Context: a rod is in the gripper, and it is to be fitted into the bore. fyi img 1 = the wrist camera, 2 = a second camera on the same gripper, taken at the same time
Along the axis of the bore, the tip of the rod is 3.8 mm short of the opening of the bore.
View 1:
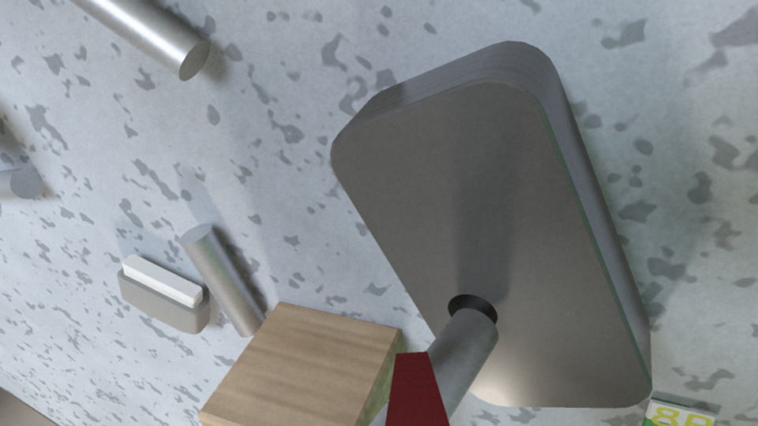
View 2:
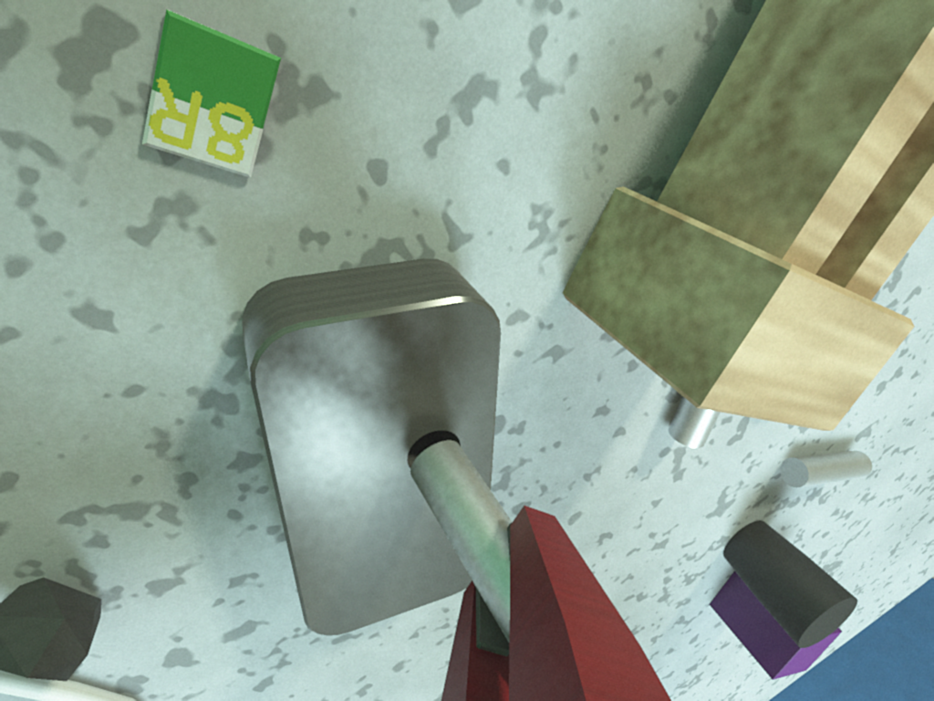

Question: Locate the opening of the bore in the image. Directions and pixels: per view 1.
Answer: (472, 312)

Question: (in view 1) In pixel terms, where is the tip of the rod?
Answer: (475, 329)

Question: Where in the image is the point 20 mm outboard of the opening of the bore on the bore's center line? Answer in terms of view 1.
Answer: (450, 382)

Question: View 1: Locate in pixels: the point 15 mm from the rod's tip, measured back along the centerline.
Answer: (444, 372)

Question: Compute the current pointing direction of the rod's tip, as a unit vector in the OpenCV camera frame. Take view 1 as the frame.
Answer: [0.56, -0.45, 0.70]

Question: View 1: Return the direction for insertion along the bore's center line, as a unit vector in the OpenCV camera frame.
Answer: [0.37, -0.58, 0.73]

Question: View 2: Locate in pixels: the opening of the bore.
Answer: (434, 452)

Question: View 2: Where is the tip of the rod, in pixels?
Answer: (435, 460)

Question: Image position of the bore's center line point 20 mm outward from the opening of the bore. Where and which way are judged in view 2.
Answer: (471, 523)

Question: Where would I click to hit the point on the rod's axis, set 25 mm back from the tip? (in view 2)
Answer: (502, 565)

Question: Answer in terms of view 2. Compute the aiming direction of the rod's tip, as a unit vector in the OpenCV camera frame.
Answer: [-0.50, -0.61, 0.61]

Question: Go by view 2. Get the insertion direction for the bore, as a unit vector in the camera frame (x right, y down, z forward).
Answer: [-0.38, -0.50, 0.78]

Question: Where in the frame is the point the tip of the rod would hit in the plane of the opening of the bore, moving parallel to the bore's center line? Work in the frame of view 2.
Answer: (429, 448)

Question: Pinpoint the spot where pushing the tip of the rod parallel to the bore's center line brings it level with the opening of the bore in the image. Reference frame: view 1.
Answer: (478, 316)

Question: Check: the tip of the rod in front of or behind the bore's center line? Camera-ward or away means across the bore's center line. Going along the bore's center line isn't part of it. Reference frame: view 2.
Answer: In front

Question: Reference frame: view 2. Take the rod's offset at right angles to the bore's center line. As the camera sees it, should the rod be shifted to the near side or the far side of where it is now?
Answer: the far side

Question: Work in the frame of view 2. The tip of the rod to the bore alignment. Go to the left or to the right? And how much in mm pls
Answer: Right, 0.5 mm

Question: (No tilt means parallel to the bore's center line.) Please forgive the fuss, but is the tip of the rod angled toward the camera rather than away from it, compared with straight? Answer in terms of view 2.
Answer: Yes

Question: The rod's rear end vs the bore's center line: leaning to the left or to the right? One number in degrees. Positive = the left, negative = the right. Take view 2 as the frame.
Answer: -4

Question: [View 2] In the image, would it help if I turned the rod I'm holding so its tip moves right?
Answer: Yes

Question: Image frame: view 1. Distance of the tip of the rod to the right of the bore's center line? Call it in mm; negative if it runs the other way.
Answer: 1.7

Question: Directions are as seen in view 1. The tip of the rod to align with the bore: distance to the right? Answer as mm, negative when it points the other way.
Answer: -1.7
